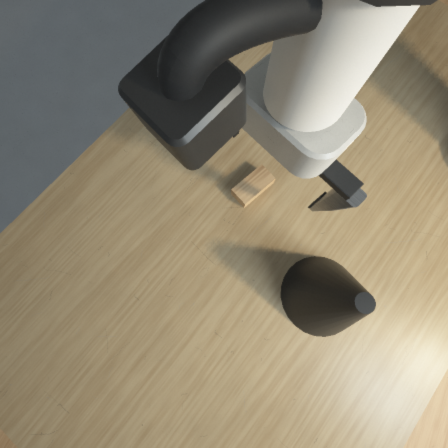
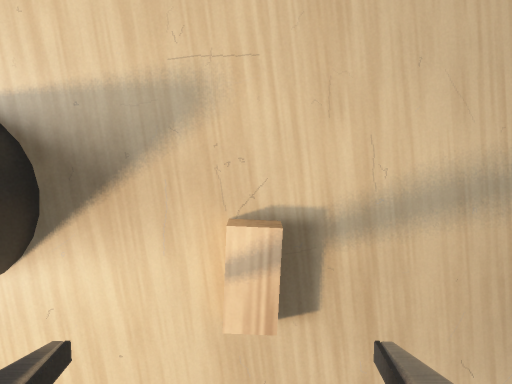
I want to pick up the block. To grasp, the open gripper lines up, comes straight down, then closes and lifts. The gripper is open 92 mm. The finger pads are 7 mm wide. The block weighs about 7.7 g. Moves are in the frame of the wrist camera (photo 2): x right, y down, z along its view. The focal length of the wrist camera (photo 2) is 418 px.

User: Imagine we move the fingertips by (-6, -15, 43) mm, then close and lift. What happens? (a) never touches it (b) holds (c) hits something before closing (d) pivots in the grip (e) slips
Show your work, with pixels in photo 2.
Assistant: Open fingertips: (104, 274) and (330, 274)
Their height above the table: 5 mm
Way in: clear.
The fingers overlap it by 9 mm from their tips.
Width at the pads: 21 mm
Once gripped, the pads press on it head-on.
Weight: about 7.7 g
Center of mass: (252, 275), 1 mm horizontally from the middle of where it's gripped
The pads can hold that.
Answer: b
